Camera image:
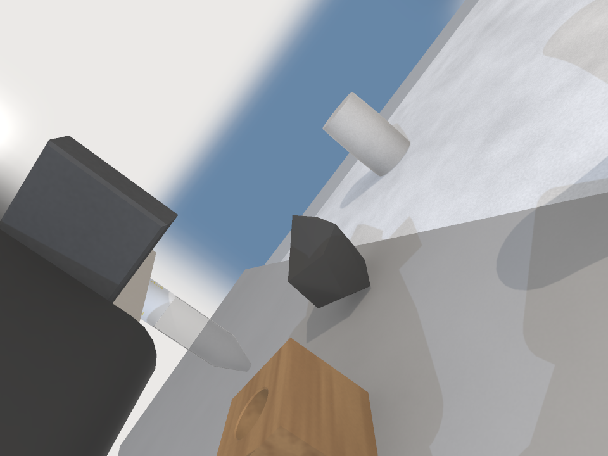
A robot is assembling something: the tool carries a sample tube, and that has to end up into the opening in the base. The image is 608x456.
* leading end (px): [248, 367]
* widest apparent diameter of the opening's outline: 58 px
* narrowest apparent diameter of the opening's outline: 17 px
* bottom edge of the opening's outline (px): [235, 437]
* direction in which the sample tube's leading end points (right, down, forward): [0.78, 0.60, 0.18]
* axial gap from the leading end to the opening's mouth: 1.2 mm
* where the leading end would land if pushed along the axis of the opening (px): [251, 369]
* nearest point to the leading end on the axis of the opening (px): [247, 410]
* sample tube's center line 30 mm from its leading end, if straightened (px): [168, 313]

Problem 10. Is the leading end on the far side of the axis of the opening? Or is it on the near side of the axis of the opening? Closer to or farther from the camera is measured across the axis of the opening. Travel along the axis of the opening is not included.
far side

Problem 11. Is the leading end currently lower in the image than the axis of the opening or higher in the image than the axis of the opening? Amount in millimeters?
higher, 9.5 mm

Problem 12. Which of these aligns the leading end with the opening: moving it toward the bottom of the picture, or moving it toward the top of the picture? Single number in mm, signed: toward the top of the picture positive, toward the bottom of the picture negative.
-9.5
